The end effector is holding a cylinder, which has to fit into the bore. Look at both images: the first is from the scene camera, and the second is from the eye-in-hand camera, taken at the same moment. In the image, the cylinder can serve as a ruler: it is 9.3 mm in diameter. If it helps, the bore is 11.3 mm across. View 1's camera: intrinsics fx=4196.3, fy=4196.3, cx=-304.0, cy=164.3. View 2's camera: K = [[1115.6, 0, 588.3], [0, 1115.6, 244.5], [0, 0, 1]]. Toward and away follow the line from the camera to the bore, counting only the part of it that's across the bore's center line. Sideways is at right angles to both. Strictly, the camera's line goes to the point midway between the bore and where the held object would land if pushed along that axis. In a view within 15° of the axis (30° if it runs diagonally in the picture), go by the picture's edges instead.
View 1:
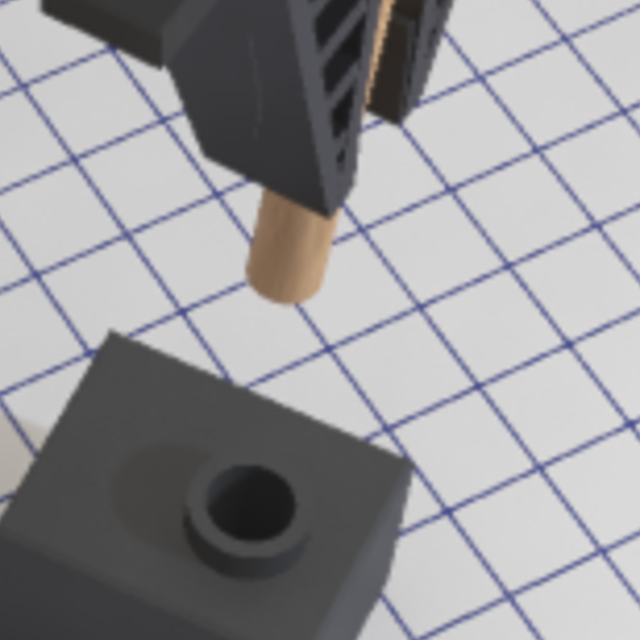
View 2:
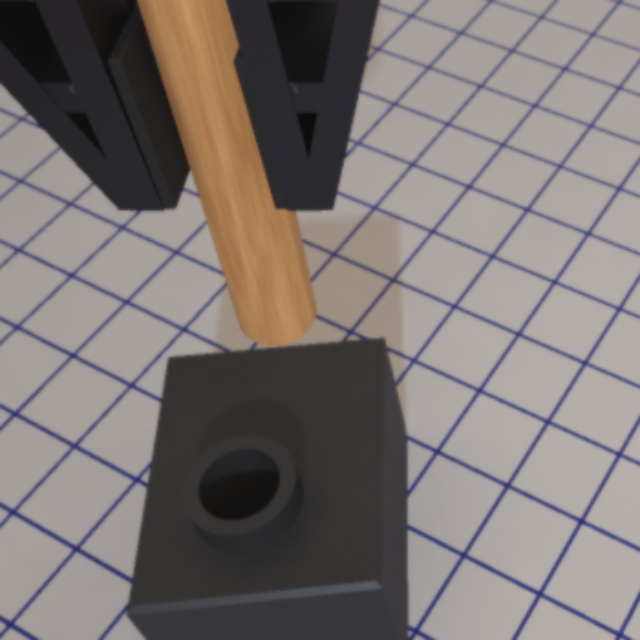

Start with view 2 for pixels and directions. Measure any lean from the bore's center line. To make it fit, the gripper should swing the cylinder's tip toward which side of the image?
Right

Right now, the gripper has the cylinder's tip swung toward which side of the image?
Left

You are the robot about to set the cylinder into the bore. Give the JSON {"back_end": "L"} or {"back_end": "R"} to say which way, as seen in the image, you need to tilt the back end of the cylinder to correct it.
{"back_end": "L"}

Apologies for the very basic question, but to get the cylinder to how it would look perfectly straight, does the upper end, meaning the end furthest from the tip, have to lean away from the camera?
Yes

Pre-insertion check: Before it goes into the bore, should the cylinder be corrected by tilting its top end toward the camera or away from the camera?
Its top end should be tilted 2° away from the camera.

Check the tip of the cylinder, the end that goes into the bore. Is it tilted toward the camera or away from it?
Away from it

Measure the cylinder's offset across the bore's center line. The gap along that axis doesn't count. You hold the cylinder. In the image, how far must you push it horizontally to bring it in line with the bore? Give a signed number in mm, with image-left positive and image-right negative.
+13 mm

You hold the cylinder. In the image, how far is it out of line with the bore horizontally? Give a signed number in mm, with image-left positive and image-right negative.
-13 mm
